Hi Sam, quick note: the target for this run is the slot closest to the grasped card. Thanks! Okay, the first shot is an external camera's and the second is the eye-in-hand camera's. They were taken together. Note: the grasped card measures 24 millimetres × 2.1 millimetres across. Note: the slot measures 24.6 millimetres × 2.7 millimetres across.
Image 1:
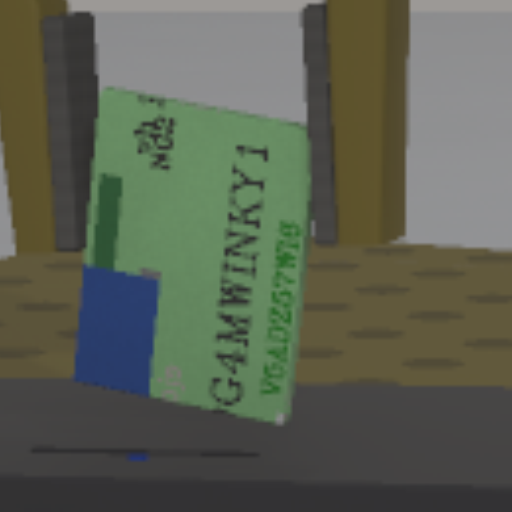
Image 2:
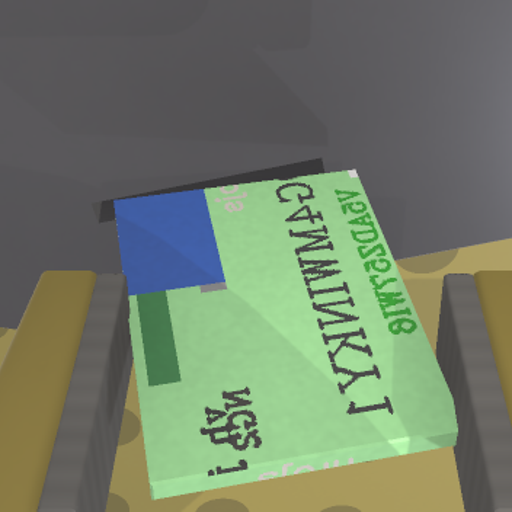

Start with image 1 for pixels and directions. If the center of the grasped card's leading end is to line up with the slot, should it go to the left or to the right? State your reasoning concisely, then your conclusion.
Leading end at [180, 401], slot at [144, 452]
Gap along the axis ≈ 5.1 mm
Pushed straight in, it lands at [181, 448]
Its miss has a component of 37.0 px to the right
Scale that way ≈ 9.39 px/mm
Offset = 37.0 / 9.39 = 3.9 mm
Answer: Left

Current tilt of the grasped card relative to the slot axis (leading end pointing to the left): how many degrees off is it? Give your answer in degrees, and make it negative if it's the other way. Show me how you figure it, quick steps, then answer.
Leading end at [180, 401]
30 mm back along its center line: [208, 126]
If it were straight, that would be at [177, 118]
The difference has a component of 31.1 px to the right
At about 9.58 px/mm, that's 31.1 / 9.58 = 3.2 mm
Its back end leans asin(3.2 / 30) = 6° that way, so its leading end points to the left
Answer: +6

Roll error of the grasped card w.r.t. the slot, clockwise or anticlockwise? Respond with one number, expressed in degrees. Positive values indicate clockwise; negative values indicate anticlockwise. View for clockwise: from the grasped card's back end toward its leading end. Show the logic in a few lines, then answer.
Across its leading end, its midline runs from [76, 379] to [286, 423]
Matched to the slot, that would run from [70, 384] to [291, 417]
So it's rolled about 11° clockwise
Answer: +11

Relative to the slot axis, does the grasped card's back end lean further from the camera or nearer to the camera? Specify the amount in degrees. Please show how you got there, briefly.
If it were straight, the grasped card would be seen about 80° from end-on
It's seen about 72° from end-on
Its back end leans 80 - 72 = 8° nearer to the camera, so its leading end points further from the camera
Answer: 8° nearer

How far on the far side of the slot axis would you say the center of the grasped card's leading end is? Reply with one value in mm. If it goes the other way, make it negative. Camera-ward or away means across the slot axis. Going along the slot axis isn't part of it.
+2.1

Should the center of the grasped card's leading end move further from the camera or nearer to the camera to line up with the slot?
Nearer

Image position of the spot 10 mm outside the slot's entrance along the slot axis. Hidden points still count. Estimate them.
[143, 359]

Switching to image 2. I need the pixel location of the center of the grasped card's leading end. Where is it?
[236, 191]

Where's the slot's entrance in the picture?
[208, 190]

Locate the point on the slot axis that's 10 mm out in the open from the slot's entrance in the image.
[208, 251]

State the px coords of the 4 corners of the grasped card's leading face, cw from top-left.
[113, 199], [354, 168], [353, 184], [115, 215]

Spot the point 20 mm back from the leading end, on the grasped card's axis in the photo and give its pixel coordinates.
[278, 343]

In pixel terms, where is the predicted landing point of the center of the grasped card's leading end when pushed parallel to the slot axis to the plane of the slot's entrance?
[235, 162]

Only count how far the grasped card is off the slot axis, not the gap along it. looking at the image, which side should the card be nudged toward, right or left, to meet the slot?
left

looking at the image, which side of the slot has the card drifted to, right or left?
right

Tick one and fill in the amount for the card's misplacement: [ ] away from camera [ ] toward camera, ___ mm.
Toward camera, 3.5 mm

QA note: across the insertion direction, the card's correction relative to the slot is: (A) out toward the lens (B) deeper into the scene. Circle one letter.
B

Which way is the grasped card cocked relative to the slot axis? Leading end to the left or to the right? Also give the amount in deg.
9° left
